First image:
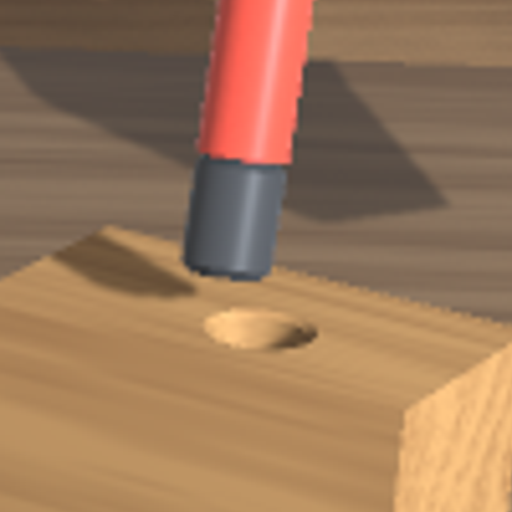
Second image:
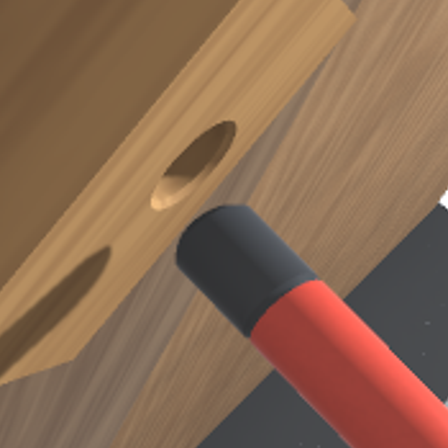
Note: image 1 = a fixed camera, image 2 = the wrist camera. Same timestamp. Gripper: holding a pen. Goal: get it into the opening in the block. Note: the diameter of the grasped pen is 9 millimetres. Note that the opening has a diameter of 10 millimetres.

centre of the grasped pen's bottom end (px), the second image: (208, 230)
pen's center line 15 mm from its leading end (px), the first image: (247, 119)
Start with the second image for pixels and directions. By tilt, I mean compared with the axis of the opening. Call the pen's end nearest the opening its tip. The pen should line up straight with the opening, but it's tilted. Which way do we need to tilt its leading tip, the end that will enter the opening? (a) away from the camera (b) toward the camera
b
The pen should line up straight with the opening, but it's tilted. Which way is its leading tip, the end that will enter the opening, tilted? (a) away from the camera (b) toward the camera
a
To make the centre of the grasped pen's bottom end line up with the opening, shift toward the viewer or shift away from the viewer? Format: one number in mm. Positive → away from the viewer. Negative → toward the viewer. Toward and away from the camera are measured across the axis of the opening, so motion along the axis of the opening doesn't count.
-1.4
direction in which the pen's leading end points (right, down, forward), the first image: [-0.13, 0.95, 0.29]
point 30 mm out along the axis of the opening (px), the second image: (438, 366)
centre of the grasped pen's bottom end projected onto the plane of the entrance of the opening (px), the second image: (169, 199)
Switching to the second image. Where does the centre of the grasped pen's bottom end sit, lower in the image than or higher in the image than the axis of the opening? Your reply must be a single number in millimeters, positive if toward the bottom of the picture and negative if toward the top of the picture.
4.0
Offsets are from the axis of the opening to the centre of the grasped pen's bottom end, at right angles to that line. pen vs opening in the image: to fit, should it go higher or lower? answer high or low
high
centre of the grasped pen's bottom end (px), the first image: (224, 276)
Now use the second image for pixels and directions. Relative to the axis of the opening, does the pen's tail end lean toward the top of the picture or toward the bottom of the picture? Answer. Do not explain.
down
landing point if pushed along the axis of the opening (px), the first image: (220, 321)
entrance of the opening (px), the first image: (260, 329)
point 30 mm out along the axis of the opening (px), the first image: (289, 24)
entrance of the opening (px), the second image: (195, 165)
